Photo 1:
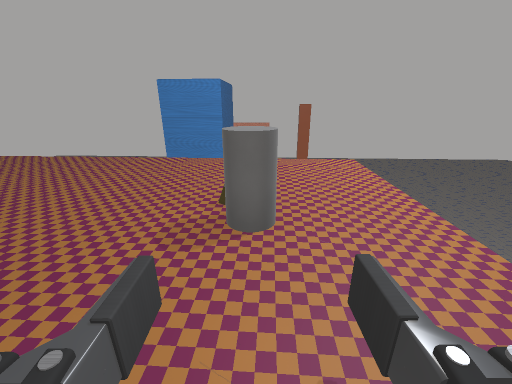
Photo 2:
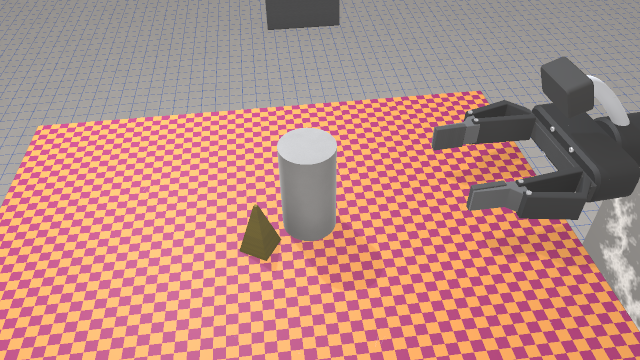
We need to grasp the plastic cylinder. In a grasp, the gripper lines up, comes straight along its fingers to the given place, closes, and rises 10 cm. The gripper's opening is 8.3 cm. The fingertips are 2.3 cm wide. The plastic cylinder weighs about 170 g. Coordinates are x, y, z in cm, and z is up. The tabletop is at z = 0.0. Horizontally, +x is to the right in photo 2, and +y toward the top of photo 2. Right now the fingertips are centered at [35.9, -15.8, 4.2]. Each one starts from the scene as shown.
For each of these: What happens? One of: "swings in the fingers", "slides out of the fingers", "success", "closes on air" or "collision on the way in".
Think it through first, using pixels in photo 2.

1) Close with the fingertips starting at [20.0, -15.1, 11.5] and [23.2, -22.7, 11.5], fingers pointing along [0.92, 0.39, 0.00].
Open fingertips: [281, 99] and [318, 153]
Their height above the table: 11.5 cm
Way in: clear.
Between the pads: nothing. They close 1.0 cm to the side of it.
Answer: closes on air

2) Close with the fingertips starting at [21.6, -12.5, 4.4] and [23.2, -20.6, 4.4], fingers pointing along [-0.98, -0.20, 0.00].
Open fingertips: [302, 145] and [318, 201]
Their height above the table: 4.4 cm
Way in: a finger hits the plastic cylinder at [330, 189].
Answer: collision on the way in

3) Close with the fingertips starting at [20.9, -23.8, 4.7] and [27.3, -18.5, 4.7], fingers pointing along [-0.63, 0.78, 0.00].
Open fingertips: [290, 224] and [363, 182]
Their height above the table: 4.7 cm
Way in: clear.
Between the pads: nothing. They close 0.4 cm short of it.
Answer: closes on air
